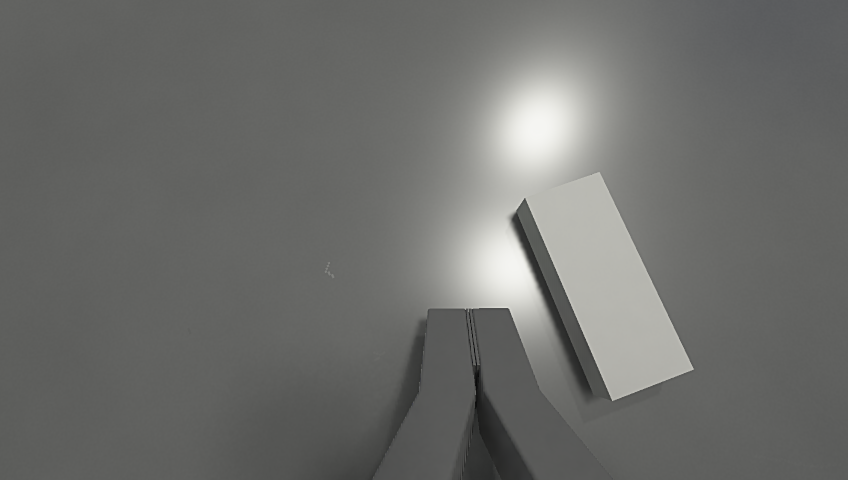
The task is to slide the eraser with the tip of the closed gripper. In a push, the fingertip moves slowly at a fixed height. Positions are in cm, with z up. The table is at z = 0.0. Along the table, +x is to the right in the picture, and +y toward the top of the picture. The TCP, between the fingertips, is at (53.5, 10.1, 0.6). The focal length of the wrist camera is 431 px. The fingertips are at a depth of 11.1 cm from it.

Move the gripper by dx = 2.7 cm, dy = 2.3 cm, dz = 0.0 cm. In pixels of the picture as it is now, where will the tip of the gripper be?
(564, 242)

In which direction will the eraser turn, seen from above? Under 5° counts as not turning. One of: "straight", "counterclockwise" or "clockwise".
clockwise
